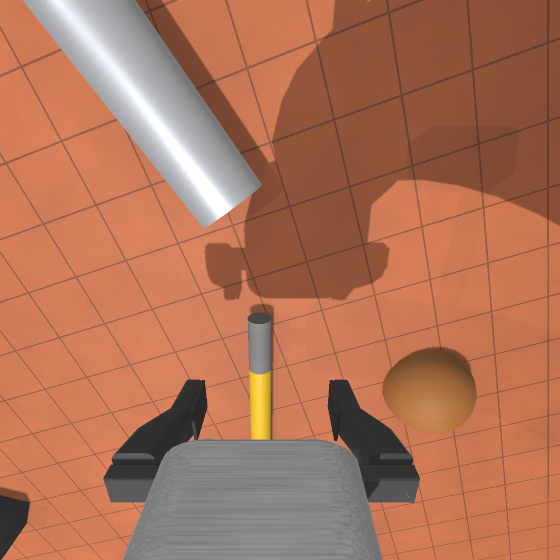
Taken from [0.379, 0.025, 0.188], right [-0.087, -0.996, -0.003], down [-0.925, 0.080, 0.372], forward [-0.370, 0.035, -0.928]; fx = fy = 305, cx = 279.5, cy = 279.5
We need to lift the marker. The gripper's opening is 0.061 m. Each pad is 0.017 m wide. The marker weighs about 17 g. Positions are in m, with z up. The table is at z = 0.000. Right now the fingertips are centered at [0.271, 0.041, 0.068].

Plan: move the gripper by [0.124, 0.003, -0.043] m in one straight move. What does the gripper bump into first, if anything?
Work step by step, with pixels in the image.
Path of the gripper's tip: [267, 393] to [238, 126]
Height above the table: 0.068 m to 0.024 m
After 0.095 m, a finger hits the solid steel rod at [181, 184].
Answer: The solid steel rod

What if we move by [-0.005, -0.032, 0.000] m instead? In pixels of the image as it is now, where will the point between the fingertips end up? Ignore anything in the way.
[332, 397]

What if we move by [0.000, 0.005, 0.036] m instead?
[251, 458]

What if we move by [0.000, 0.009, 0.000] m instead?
[250, 394]

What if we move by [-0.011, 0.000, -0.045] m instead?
[272, 357]

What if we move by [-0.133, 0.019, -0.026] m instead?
[261, 509]

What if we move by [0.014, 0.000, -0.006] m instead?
[264, 362]

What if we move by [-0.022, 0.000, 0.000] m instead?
[271, 426]

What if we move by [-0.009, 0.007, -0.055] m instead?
[261, 346]
